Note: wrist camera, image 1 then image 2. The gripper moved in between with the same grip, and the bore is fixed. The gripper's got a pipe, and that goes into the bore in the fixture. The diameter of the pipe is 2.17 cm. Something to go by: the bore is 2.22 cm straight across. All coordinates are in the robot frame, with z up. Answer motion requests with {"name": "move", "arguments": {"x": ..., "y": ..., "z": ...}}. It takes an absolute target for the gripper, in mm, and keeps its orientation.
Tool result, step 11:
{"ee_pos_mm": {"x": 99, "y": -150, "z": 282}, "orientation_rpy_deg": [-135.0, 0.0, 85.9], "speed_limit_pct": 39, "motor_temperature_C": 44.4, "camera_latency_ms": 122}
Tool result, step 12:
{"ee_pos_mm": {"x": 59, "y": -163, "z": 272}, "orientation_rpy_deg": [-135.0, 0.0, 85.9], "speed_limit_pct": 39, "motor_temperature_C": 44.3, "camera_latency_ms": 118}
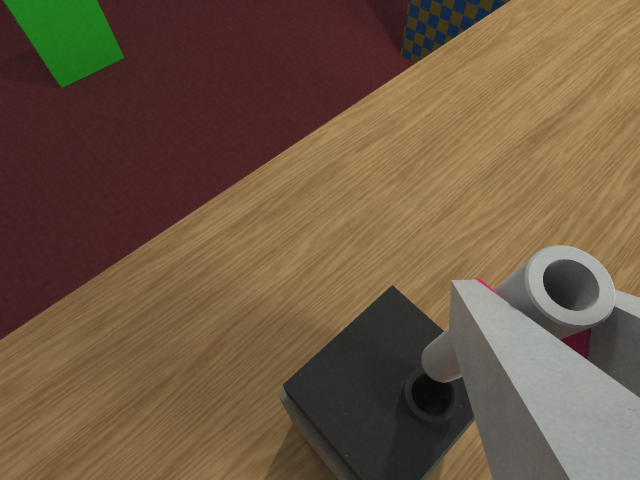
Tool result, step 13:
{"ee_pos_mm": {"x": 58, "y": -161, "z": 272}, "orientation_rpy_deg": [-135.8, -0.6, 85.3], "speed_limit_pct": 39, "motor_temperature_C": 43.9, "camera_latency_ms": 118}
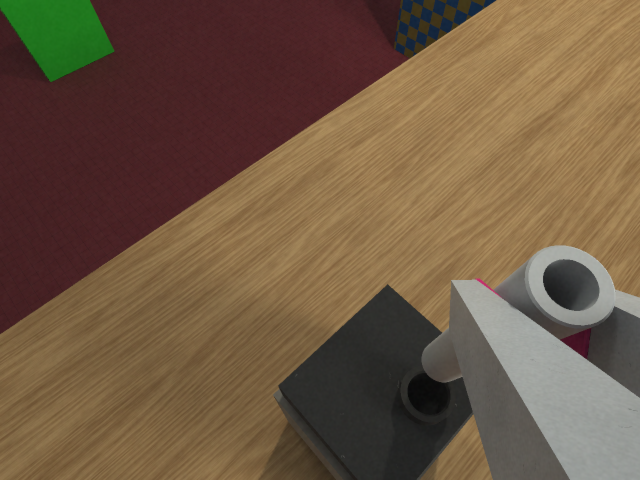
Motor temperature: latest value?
43.9 C
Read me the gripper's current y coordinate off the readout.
-161
